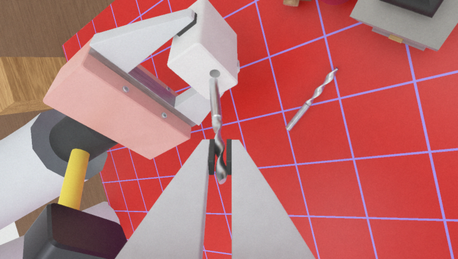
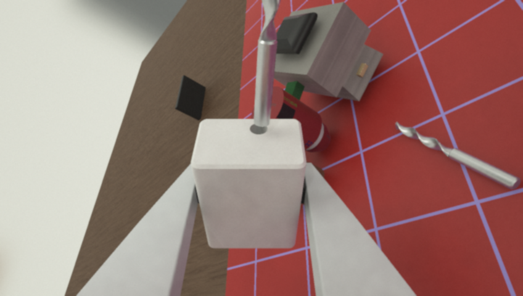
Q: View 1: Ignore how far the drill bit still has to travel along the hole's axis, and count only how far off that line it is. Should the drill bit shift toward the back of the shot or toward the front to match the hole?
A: Toward the front
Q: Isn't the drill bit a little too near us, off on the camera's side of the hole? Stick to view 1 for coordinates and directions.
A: No
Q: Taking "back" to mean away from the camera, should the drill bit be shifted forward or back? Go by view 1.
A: forward
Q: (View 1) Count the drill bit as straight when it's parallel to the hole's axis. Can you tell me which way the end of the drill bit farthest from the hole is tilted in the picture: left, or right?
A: Right
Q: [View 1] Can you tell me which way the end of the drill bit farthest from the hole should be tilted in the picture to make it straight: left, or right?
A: Left
